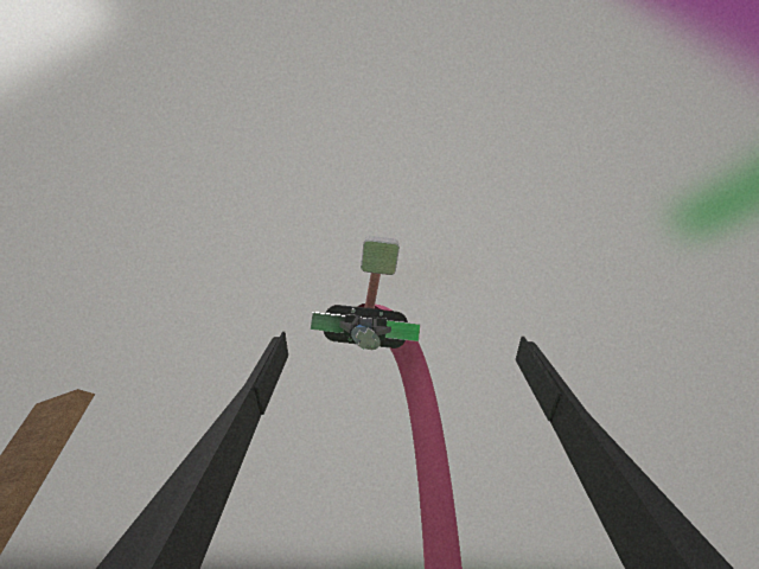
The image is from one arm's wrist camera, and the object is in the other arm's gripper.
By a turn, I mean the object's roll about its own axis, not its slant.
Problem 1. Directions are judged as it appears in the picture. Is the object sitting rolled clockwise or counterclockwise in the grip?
Clockwise
